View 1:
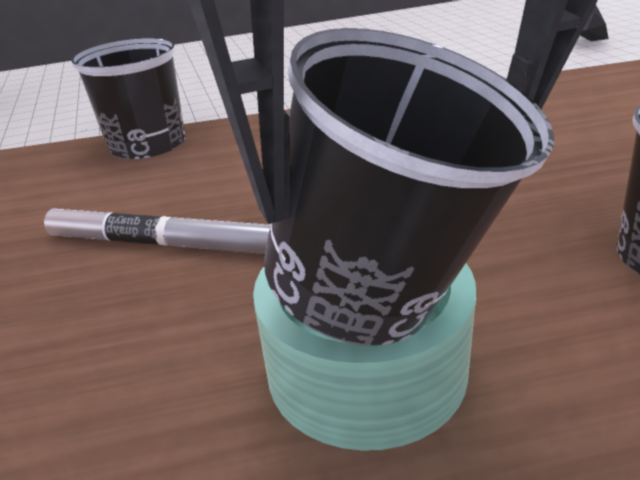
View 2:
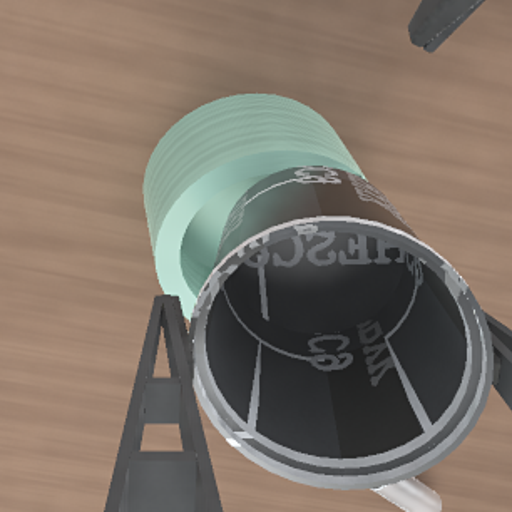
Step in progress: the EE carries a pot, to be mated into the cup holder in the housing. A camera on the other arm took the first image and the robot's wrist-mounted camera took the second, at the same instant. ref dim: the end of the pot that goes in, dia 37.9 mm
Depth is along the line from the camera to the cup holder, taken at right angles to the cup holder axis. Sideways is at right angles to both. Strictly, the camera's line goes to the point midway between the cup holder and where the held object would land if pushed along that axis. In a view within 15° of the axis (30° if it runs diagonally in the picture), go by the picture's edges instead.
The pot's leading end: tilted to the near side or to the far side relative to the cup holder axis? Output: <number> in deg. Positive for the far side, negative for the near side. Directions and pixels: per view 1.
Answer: 7

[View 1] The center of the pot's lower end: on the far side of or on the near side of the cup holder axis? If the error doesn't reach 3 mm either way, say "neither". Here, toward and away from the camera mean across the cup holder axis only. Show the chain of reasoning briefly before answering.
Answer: View 1: leading end at [350, 274], cup holder at [362, 282]
View 2: leading end at [312, 252], cup holder at [270, 251]
Let g be the gap along the axis, d the offset away from view 1's camera, and s the offset to the right in view 1
s ≈ -2.7 mm
In view 1 it looks 1.9 mm out along the axis: 0.79 g + 0.62 d + 0.01 s = 1.9
In view 2 it looks 8.0 mm across the axis (right is positive): -0.76 d - 0.64 s = 8.0
Solving: g = 8.9 mm, d = -8.3 mm
=> near side

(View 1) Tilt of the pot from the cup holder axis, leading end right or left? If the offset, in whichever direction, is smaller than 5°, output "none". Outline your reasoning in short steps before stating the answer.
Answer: Leading end at [350, 274]
30 mm back along its center line: [395, 160]
If it were straight, that would be at [343, 146]
The difference has a component of 51.5 px right
At about 5.43 px/mm, that's 51.5 / 5.43 = 9.5 mm
Its rear end leans asin(9.5 / 30) = 18° that way, so its leading end points left
=> left
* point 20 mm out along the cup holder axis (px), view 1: [359, 209]
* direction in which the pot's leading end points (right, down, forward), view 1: [-0.24, 0.73, 0.64]
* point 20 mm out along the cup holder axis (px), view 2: [294, 312]
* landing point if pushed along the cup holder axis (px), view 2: [301, 228]
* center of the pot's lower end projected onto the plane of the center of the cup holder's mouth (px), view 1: [352, 305]

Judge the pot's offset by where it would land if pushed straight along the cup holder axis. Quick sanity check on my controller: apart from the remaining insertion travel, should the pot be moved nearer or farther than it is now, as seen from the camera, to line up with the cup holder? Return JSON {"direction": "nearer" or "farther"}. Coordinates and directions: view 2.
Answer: {"direction": "farther"}

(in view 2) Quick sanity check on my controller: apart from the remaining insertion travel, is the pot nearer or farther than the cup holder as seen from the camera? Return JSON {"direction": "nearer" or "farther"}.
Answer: {"direction": "nearer"}
